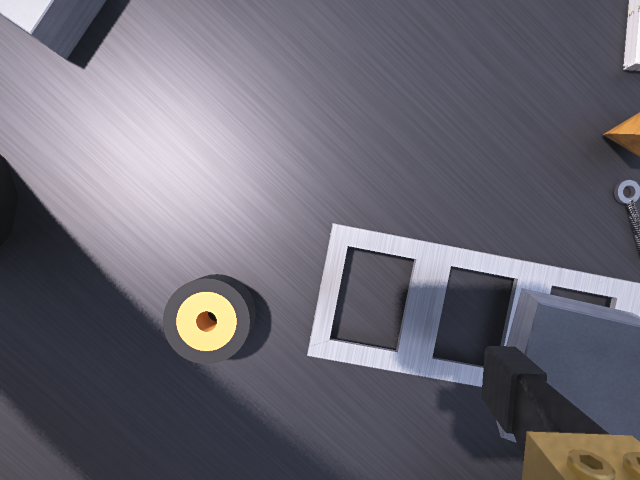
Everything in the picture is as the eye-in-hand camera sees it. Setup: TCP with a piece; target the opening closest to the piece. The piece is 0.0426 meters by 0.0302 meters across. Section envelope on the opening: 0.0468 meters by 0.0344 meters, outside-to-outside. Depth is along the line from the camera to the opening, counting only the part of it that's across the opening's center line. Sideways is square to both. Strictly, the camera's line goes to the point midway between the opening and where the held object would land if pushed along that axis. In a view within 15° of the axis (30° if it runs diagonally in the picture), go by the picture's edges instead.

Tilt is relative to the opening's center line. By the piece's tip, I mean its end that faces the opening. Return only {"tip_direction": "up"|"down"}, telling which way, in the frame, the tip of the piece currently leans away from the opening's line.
{"tip_direction": "up"}
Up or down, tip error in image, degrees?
Up 12°
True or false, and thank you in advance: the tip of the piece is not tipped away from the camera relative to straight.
False
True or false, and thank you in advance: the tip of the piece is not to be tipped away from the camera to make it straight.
True
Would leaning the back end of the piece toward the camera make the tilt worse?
Yes
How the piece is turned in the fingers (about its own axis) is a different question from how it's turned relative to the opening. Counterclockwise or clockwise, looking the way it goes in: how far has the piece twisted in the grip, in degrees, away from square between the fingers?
clockwise, 11 degrees
